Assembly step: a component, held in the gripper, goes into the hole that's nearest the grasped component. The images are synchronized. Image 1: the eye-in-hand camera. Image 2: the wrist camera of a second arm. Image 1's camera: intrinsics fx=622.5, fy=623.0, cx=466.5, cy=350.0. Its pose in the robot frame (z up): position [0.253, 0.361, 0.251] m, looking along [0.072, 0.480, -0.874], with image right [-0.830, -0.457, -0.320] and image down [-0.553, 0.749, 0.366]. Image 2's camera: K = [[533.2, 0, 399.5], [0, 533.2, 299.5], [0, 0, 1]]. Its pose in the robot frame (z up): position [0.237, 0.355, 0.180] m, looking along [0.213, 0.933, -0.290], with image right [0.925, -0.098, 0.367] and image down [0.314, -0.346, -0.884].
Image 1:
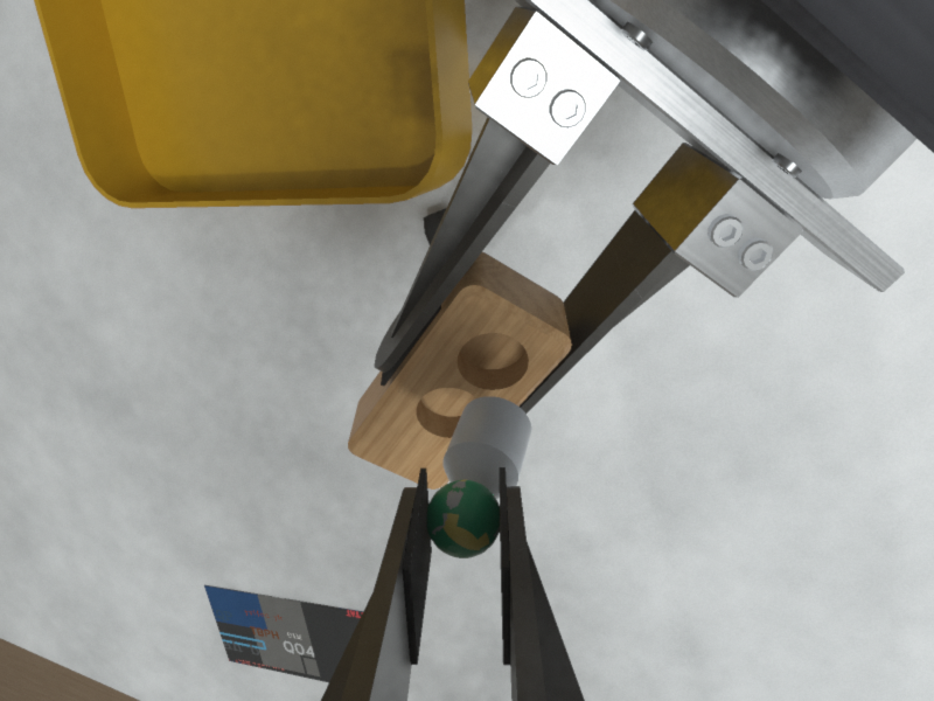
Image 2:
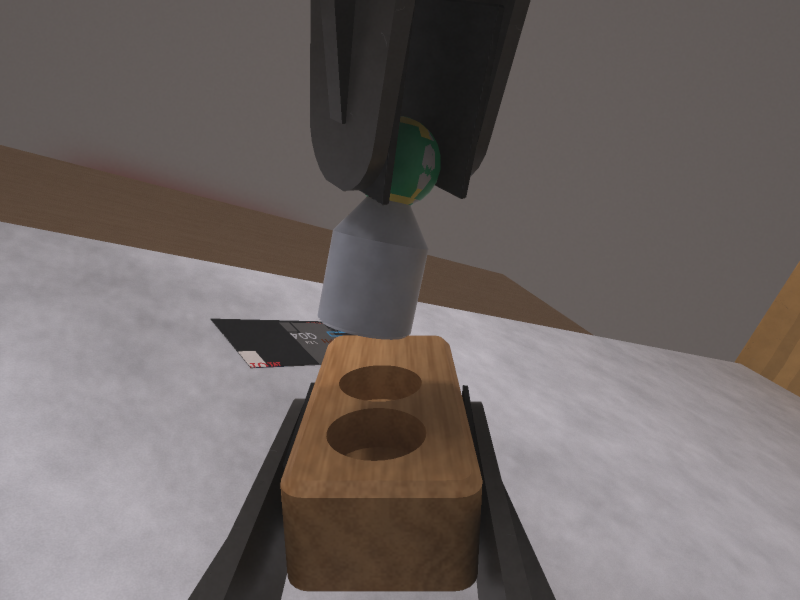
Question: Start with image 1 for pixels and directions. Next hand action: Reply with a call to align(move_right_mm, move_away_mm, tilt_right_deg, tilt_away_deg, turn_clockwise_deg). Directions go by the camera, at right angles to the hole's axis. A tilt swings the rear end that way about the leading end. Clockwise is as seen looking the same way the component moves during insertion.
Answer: align(-0.6, -2.0, 14, 0, 0)
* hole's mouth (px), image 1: (492, 362)
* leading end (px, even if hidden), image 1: (496, 422)
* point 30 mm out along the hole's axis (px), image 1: (494, 471)
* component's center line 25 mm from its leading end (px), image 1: (459, 529)
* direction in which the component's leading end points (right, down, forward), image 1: [0.27, -0.57, 0.78]
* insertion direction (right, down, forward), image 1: [0.02, -0.59, 0.81]
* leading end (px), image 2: (363, 326)
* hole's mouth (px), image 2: (376, 432)
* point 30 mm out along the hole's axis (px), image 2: (373, 228)
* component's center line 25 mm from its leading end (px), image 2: (399, 146)
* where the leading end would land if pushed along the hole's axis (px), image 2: (366, 427)
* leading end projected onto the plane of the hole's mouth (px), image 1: (495, 370)
